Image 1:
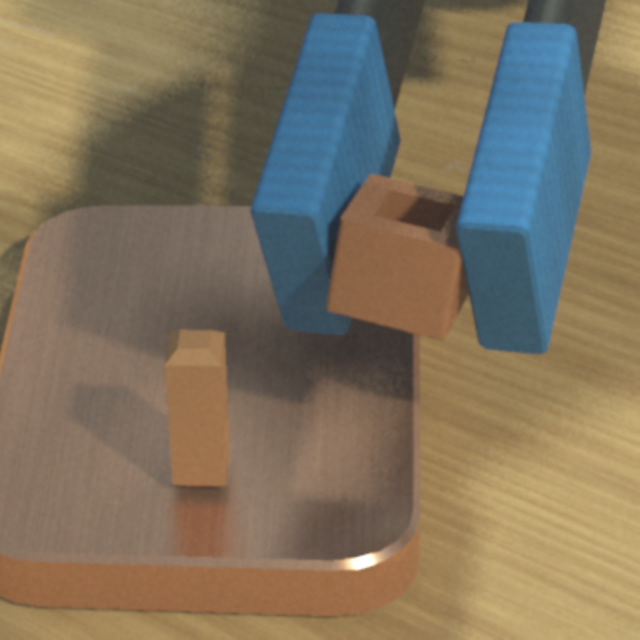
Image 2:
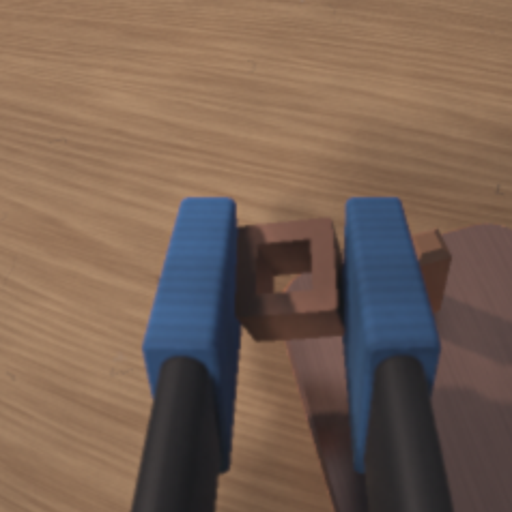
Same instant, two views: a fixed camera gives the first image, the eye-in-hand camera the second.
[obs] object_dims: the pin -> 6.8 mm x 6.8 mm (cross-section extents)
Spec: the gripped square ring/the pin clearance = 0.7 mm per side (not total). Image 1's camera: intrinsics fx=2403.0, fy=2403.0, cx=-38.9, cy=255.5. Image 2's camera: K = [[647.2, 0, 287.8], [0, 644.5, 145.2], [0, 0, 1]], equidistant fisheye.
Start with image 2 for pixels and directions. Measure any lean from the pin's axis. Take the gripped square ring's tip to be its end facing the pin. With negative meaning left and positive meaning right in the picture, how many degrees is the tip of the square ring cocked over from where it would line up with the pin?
6°

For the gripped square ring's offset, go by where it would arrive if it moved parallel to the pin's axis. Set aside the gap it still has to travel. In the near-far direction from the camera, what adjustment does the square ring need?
Move it farther from the camera.

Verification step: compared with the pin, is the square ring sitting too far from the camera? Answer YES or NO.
NO

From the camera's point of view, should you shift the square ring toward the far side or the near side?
The far side

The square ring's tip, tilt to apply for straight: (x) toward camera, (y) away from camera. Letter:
x

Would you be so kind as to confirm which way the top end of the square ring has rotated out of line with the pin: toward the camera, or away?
Toward

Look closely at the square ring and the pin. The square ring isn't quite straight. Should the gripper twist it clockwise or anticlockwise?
anticlockwise

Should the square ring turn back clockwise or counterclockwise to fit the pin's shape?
counterclockwise

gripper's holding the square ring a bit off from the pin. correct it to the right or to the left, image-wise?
to the right

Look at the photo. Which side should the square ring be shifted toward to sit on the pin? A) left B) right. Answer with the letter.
B

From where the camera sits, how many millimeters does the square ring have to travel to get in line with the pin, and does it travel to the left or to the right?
21 mm, to the right
